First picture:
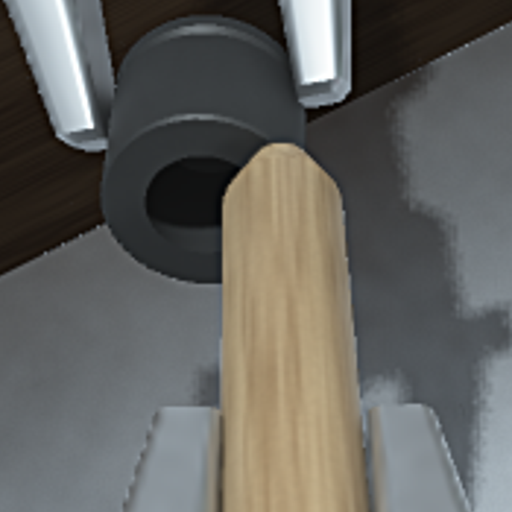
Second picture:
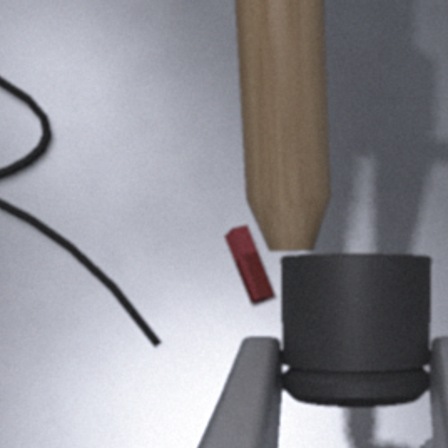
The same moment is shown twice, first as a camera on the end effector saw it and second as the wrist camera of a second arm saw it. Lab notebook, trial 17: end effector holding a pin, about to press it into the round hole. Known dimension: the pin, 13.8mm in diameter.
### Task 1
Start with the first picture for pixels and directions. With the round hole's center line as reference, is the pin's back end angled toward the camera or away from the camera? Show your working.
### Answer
If it were straight, the pin would be seen about 35° from end-on
It's seen about 33° from end-on
Its back end leans 35 - 33 = 2° toward the camera, so its tip points away from the camera
Answer: toward

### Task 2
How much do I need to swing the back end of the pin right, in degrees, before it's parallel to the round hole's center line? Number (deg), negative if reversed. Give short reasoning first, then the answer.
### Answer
Tip at (281,169)
50 mm back along its center line: (293,468)
If it were straight, that would be at (281,482)
The difference has a component of 11.0 px right
At about 10.53 px/mm, that's 11.0 / 10.53 = 1.0 mm
Its back end leans asin(1.0 / 50) = 1° that way, so its tip points left
Answer: -1

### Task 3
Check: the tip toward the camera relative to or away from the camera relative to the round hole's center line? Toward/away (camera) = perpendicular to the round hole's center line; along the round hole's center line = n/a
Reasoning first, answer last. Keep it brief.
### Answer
The first picture: tip at (281,169), round hole at (204,205)
The second picture: tip at (291,251), round hole at (356,256)
Let g be the gap along the axis, d the offset away from the first picture's camera, and s the offset to the right in the first picture
s ≈ 9.2 mm
In the first picture it looks -5.0 mm out along the axis: 0.6 g + 0.8 d - 0.04 s = -5.0
In the second picture it looks 0.8 mm out along the axis: 1.0 g - 0.03 d - 0.01 s = 0.8
Solving: g = 0.7 mm, d = -6.3 mm
Answer: toward

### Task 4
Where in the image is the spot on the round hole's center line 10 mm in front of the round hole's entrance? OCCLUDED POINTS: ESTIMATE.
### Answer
(201,258)

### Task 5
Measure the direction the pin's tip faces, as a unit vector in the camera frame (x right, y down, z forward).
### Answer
[-0.04, -0.74, 0.67]

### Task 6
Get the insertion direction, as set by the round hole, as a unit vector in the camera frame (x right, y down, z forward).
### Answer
[-0.02, -0.76, 0.64]

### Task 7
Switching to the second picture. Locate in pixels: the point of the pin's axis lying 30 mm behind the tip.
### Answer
(282,55)

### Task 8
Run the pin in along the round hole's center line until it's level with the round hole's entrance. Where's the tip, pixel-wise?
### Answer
(291,255)

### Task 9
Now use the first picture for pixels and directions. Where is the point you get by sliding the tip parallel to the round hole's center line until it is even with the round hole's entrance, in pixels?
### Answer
(281,165)

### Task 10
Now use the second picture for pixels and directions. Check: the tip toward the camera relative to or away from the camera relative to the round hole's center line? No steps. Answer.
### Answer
toward

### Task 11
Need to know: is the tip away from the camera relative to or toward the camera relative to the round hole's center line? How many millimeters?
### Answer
toward, 3.1 mm
